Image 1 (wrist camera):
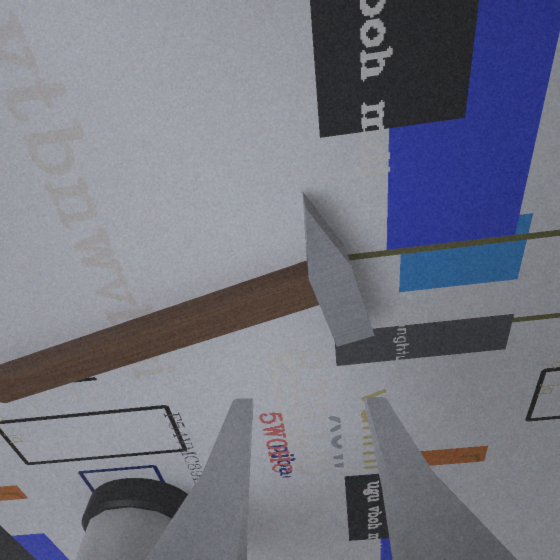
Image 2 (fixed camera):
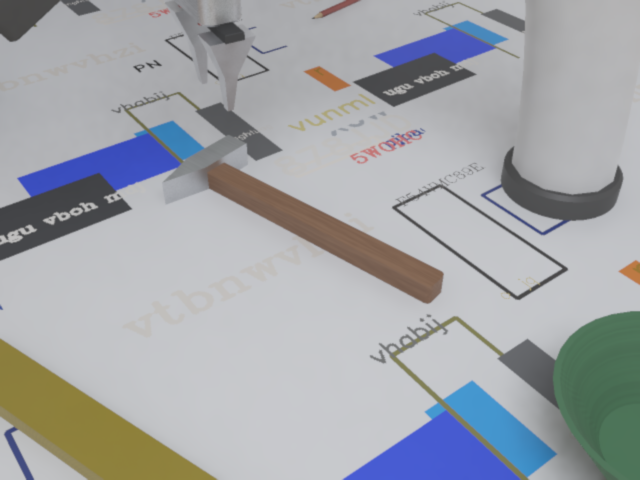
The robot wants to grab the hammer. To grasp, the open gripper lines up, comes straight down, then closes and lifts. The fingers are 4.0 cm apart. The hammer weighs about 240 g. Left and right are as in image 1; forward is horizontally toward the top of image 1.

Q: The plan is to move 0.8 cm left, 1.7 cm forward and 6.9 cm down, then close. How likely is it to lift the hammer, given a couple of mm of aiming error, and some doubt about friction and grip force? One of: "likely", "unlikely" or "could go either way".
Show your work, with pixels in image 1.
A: Open fingertips: (242, 263) and (324, 262)
Their height above the table: 1.2 cm
Way in: a finger hits the hammer at (326, 274).
Answer: unlikely
